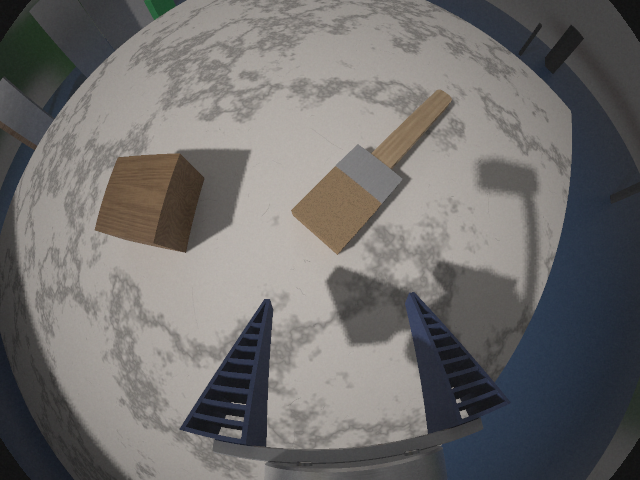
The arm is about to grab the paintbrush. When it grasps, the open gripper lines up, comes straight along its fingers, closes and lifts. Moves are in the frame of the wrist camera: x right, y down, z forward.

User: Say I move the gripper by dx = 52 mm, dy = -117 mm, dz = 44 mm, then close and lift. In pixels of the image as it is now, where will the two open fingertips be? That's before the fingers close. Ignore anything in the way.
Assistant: (355, 130) and (440, 136)

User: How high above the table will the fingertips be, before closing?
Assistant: 16 mm

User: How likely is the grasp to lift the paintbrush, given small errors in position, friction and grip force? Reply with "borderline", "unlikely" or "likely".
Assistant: unlikely

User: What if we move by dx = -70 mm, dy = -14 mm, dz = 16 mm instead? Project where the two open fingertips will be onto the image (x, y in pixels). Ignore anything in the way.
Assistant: (176, 269) and (281, 269)

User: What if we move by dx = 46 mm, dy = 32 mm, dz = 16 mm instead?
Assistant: (352, 345) and (454, 331)

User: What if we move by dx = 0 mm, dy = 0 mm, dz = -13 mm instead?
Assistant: (266, 311) and (416, 304)
